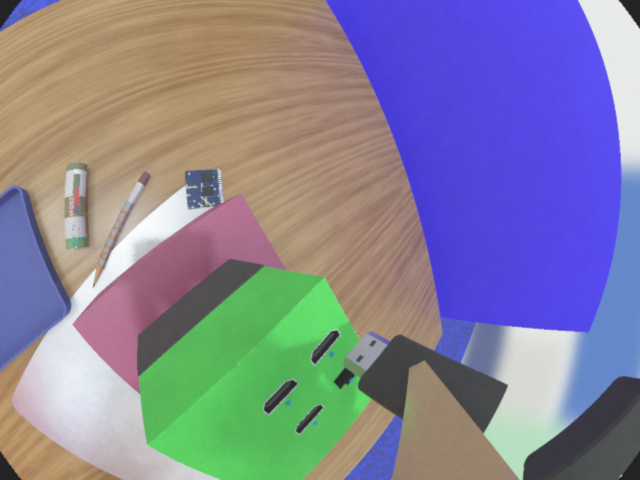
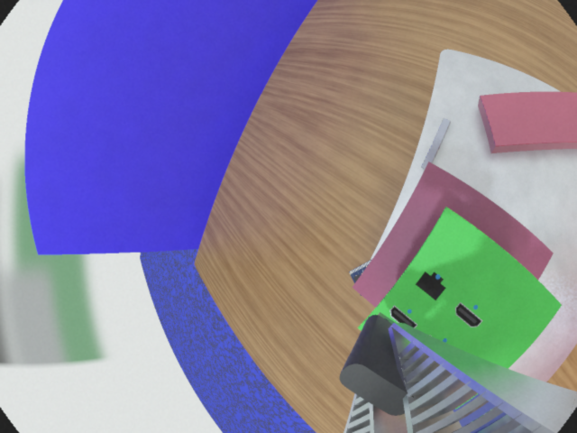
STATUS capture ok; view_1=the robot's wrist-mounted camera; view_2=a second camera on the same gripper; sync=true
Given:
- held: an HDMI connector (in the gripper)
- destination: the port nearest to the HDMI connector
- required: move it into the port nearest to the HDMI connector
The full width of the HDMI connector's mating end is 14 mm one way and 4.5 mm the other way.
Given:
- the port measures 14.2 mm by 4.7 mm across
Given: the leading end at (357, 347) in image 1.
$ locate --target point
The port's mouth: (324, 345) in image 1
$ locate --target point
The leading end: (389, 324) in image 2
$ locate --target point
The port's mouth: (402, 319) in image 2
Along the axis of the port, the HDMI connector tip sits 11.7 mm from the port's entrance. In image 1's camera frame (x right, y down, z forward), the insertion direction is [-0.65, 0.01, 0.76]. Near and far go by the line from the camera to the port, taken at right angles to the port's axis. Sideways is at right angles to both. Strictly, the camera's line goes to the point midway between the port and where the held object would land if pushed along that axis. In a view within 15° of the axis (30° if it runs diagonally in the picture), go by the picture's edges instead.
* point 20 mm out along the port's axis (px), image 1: (372, 365)
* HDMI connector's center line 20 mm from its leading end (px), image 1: (410, 379)
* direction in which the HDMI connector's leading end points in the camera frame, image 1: [-0.64, -0.22, 0.73]
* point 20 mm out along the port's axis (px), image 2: (391, 339)
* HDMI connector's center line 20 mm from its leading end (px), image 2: (386, 346)
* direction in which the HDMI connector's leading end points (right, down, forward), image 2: [0.47, 0.12, 0.87]
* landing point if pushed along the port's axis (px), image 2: (396, 314)
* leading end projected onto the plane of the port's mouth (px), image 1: (331, 337)
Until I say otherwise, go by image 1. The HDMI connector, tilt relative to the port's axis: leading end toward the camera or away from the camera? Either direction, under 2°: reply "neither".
toward
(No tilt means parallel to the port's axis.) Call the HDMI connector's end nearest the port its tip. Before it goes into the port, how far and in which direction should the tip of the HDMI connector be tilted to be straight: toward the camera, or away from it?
8° away from the camera
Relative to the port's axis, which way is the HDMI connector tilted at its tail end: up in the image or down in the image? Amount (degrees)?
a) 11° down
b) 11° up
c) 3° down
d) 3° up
a
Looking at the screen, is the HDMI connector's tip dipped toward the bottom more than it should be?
No
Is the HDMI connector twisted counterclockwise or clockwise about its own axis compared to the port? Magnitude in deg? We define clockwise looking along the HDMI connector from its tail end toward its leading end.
counterclockwise, 3°
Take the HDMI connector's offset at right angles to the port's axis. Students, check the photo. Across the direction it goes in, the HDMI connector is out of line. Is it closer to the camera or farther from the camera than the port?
Farther
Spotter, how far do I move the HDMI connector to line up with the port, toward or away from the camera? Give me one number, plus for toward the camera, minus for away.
+1.4 mm
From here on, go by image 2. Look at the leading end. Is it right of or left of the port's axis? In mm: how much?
left, 3.7 mm
